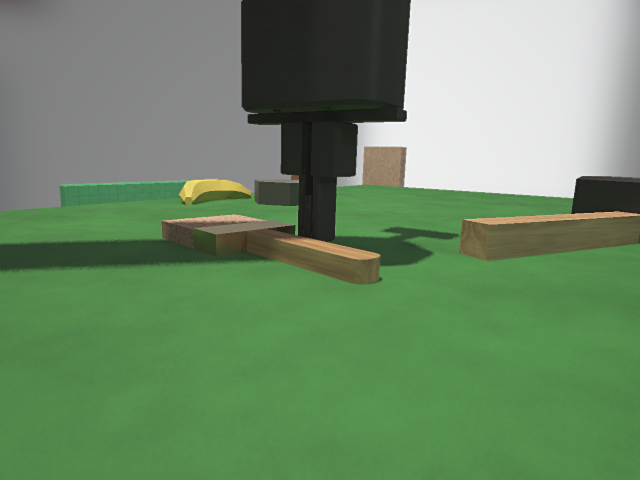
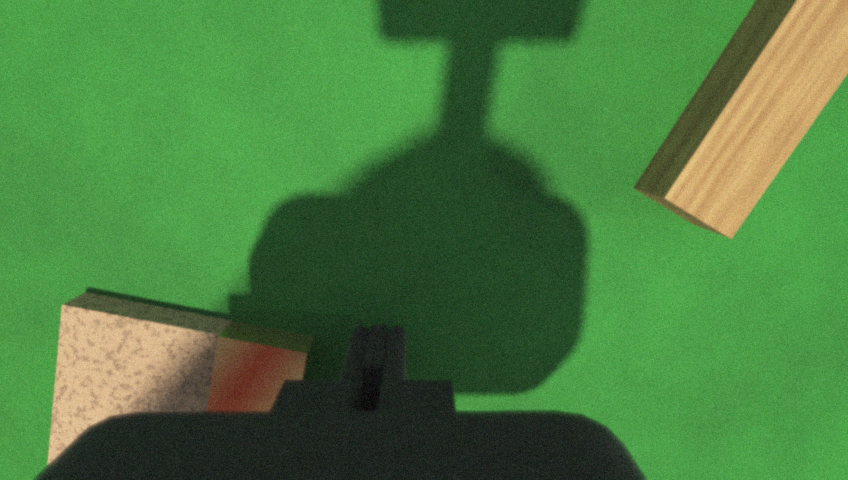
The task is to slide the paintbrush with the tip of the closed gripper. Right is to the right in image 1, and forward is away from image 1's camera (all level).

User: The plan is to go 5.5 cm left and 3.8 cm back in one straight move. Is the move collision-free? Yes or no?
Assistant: No
